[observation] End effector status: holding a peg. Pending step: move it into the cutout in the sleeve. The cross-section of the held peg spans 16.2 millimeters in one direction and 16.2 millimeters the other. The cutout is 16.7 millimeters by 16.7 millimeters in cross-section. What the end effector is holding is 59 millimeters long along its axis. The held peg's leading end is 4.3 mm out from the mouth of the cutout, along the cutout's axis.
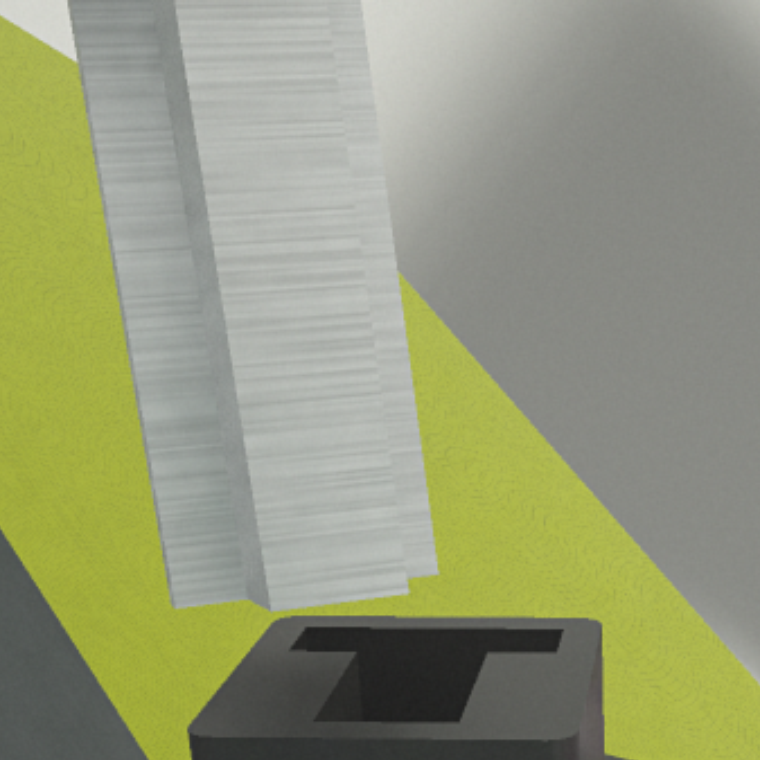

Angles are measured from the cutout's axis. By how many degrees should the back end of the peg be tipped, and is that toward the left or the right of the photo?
3.6°, toward the right.
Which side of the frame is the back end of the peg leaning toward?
Left
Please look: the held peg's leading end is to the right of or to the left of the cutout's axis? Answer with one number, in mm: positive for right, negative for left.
-5
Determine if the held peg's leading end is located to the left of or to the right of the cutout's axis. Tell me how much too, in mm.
Left, 5 mm
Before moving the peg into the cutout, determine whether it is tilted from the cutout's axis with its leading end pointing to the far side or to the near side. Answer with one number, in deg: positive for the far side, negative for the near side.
-12.3
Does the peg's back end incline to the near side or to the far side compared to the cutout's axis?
Far side
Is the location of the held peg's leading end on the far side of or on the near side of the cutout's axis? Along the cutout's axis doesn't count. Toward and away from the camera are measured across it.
Far side
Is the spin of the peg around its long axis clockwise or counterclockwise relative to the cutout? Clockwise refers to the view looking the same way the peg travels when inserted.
Counterclockwise
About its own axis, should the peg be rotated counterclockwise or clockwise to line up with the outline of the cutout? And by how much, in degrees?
Clockwise, 22.6°
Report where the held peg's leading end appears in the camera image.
[319, 594]
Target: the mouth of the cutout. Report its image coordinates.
[412, 671]
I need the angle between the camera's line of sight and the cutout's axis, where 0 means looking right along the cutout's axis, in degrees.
70.7°
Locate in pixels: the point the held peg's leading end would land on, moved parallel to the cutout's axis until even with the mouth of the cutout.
[325, 663]
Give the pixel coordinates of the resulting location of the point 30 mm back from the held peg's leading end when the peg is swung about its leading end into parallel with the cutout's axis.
[268, 39]
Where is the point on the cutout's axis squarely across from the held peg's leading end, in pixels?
[407, 601]
